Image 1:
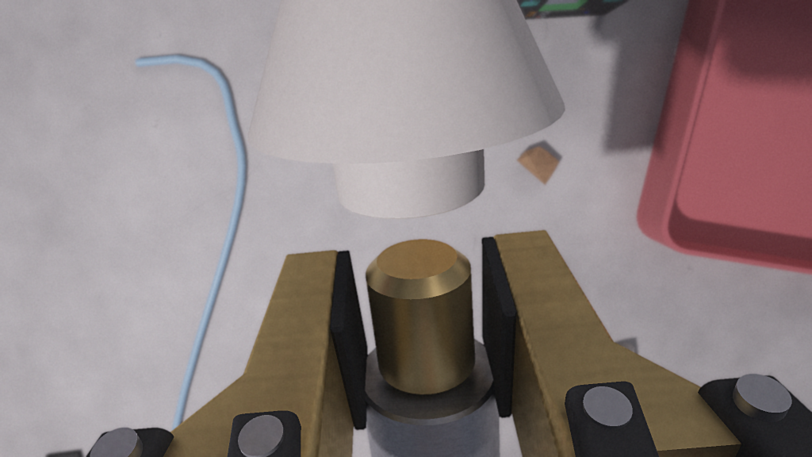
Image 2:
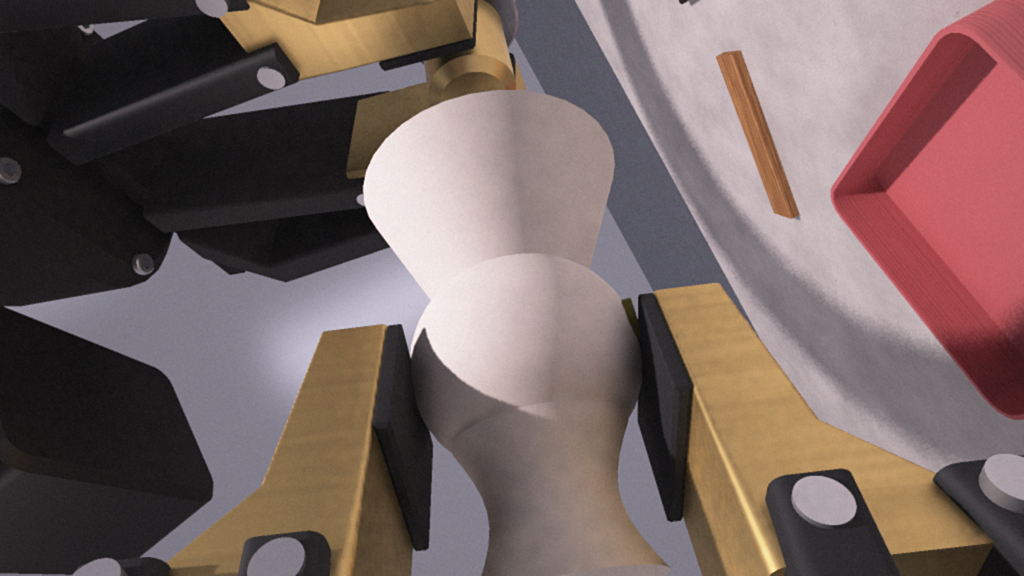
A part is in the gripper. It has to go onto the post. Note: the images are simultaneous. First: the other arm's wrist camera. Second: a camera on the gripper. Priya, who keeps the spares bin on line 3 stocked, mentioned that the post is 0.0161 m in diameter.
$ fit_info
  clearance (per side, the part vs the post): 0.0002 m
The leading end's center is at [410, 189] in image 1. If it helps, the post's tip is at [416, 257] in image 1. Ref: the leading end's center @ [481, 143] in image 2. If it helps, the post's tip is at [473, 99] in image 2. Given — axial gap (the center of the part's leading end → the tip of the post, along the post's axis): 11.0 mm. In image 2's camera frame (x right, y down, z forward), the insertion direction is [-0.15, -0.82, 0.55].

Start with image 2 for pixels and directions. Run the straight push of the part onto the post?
Yes. It's lined up and straight, so slide it straight on.
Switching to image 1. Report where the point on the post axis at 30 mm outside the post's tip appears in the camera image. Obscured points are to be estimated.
[396, 48]
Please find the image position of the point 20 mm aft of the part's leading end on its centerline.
[397, 39]
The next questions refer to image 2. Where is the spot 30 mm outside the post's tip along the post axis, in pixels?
[497, 230]
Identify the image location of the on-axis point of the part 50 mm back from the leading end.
[536, 418]
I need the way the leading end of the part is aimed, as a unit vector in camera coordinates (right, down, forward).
[-0.16, -0.82, 0.55]
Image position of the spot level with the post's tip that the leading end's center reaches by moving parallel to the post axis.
[473, 99]
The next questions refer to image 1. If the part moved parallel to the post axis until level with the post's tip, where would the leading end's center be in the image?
[417, 257]
